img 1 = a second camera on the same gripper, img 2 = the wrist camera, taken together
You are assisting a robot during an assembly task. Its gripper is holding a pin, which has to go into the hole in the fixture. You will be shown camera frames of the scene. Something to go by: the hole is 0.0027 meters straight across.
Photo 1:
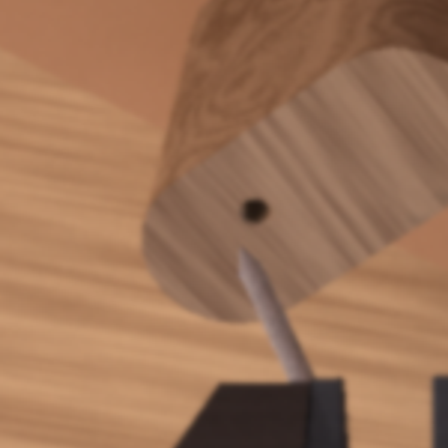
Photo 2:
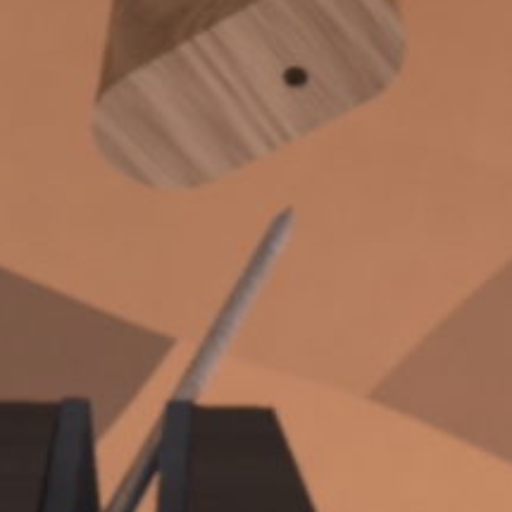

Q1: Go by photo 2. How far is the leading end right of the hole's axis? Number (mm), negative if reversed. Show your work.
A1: Leading end at [292, 206], hole at [294, 78]
Gap along the axis ≈ 14.7 mm
Pushed straight in, it lands at [290, 115]
Its miss has a component of 4.7 px left
Scale that way ≈ 9.15 px/mm
Offset = 4.7 / 9.15 = 0.5 mm
So: -0.5
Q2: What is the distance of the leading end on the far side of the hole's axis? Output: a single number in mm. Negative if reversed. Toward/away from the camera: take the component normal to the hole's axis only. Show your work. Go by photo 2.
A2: Photo 2: leading end at [292, 206], hole at [294, 78]
Photo 1: leading end at [241, 247], hole at [256, 212]
Let g be the gap along the axis, d the offset away from photo 2's camera, and s the offset to the right in photo 2
s ≈ -0.5 mm
In photo 2 it looks 13.0 mm out along the axis: 0.61 g + 0.79 d = 13.0
In photo 1 it looks 3.2 mm out along the axis: 0.52 g - 0.83 d + 0.22 s = 3.2
Solving: g = 14.6 mm, d = 5.2 mm
So: +5.2
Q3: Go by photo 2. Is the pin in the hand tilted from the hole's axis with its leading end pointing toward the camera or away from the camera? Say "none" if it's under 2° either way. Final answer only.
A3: away
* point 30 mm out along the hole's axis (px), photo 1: [227, 401]
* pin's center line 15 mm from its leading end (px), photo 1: [290, 353]
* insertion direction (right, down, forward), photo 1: [0.00, -0.68, 0.74]
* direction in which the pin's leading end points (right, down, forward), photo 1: [-0.34, -0.69, 0.64]
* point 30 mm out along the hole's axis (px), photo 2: [298, 281]
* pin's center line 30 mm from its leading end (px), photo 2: [175, 412]
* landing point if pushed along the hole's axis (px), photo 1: [254, 164]
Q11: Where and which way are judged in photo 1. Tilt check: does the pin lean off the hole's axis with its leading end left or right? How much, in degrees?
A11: left, 20°
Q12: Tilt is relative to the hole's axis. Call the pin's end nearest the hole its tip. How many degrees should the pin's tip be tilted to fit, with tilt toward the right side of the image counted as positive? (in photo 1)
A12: 20°
